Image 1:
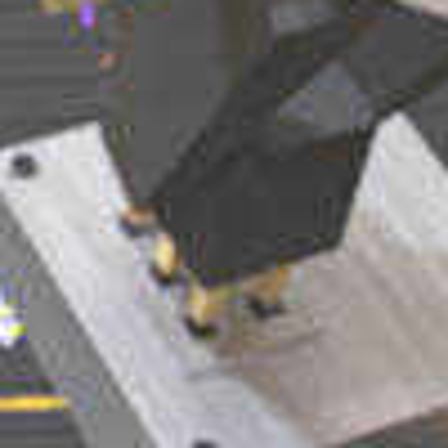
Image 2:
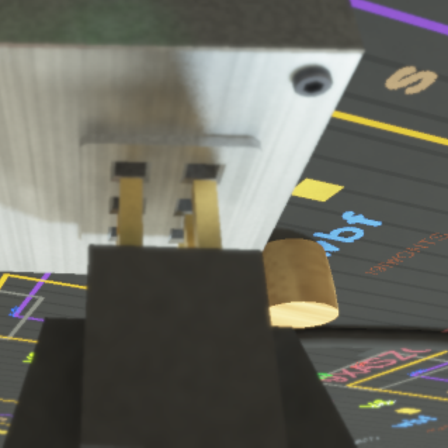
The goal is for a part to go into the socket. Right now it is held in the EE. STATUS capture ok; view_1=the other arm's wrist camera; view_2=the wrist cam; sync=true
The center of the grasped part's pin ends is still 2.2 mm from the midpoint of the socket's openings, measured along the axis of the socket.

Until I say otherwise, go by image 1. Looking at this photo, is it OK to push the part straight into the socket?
Yes. It's lined up and straight, so guide it straight in.
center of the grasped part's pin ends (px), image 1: (202, 253)
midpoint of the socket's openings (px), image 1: (200, 262)
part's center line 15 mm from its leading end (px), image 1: (218, 186)
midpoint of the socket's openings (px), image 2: (160, 207)
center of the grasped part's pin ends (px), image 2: (160, 217)
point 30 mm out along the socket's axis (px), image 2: (166, 381)
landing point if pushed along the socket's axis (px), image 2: (160, 206)
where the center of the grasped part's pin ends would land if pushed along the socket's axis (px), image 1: (200, 262)
